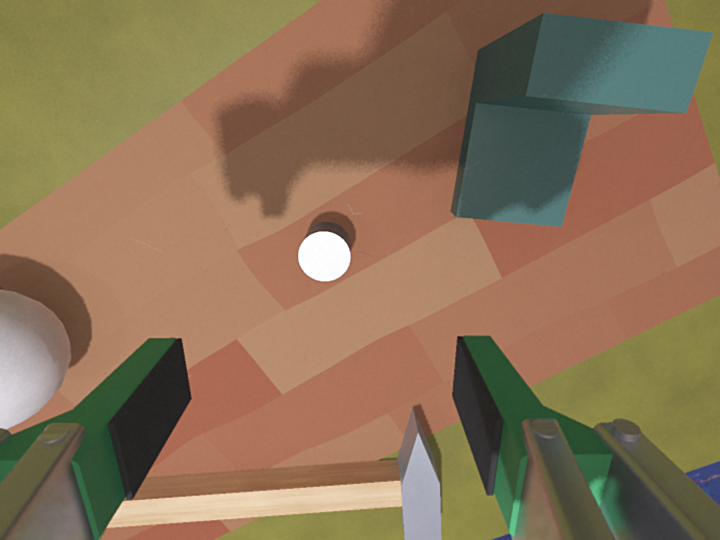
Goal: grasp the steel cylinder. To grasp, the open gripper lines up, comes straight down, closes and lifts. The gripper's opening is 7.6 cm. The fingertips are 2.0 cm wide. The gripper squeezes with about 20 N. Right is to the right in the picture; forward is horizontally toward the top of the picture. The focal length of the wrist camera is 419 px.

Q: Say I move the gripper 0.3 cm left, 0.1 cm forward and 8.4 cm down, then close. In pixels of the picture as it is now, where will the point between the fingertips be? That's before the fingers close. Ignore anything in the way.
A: [328, 266]

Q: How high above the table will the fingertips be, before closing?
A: 2.8 cm

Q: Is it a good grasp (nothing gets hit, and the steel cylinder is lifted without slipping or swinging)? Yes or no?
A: No
